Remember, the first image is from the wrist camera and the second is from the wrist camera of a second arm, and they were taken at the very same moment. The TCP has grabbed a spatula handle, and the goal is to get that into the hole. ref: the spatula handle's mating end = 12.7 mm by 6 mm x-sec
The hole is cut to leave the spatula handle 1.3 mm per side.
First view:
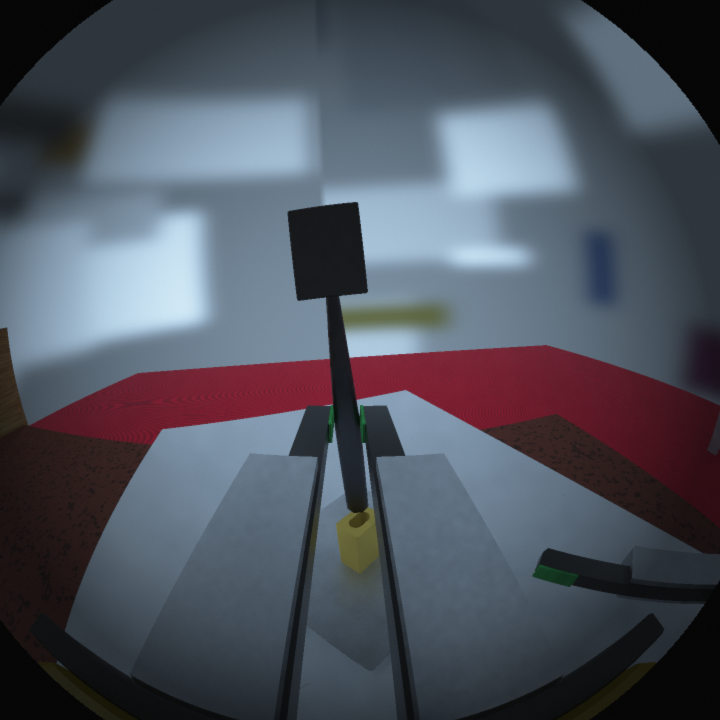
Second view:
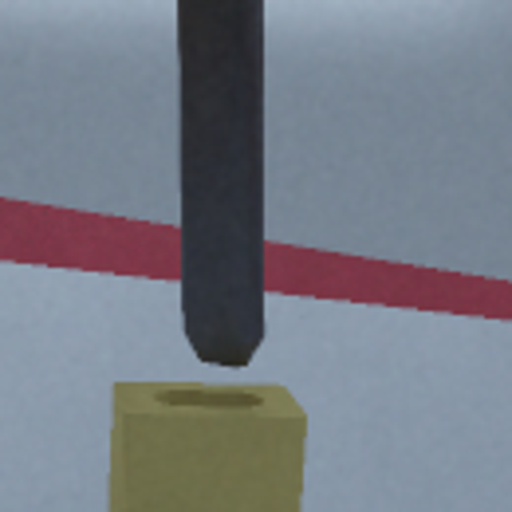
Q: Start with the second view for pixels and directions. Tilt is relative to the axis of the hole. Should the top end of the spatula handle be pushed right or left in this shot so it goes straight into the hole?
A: Right.

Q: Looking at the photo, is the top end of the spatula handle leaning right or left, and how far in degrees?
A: Left, 4°

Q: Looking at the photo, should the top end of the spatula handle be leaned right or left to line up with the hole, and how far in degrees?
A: Right, 4°

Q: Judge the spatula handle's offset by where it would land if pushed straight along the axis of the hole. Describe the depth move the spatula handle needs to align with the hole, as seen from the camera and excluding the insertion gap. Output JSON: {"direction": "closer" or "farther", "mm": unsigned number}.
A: {"direction": "closer", "mm": 3.2}

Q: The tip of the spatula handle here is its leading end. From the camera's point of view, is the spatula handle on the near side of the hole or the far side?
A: The far side.

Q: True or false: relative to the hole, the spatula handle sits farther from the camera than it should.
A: True

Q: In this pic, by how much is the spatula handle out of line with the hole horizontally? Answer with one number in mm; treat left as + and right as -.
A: -1.9 mm

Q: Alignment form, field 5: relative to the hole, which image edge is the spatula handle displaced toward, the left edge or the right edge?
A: Right edge

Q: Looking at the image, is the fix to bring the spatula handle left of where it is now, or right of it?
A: The fix is to bring it left.
